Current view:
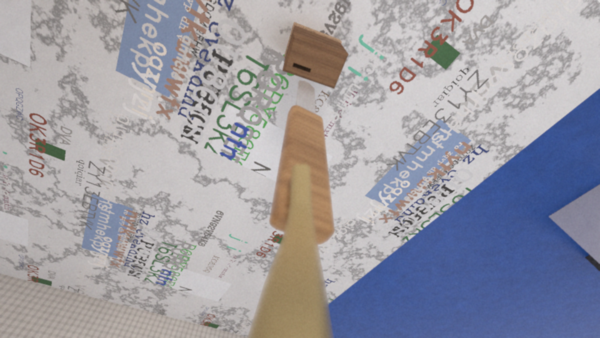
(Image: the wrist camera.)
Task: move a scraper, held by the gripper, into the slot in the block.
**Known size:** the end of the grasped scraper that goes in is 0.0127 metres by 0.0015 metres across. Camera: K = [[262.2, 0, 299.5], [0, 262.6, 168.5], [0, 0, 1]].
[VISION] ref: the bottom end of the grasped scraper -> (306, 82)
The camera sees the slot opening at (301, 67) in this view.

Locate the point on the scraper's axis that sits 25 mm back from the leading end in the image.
(306, 92)
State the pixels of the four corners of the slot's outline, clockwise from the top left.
(293, 62), (311, 68), (309, 72), (292, 66)
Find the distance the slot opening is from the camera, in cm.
21.7 cm
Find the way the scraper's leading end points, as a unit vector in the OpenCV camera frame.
[0.03, -0.56, 0.83]
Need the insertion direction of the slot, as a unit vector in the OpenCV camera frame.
[0.00, -0.57, 0.82]
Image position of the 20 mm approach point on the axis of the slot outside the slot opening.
(302, 74)
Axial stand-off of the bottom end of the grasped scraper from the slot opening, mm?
Unclear when looking along the axis: about 0 to 17 mm. A side view would settle it.
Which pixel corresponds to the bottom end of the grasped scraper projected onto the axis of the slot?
(301, 70)
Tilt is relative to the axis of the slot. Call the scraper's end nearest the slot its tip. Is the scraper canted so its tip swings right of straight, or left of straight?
Right
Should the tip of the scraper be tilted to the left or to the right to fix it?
The tip should be tilted to the left.
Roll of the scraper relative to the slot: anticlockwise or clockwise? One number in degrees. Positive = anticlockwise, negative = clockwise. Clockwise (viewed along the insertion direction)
-8
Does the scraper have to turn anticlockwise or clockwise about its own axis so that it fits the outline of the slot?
anticlockwise
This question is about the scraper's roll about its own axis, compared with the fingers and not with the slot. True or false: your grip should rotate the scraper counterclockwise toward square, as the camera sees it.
True
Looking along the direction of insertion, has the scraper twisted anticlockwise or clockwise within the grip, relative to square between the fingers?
clockwise
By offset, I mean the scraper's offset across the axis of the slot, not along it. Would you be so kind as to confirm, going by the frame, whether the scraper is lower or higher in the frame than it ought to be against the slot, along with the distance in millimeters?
Lower, 8.4 mm
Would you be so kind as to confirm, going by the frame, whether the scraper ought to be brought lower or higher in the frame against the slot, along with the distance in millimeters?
Higher, 8.4 mm
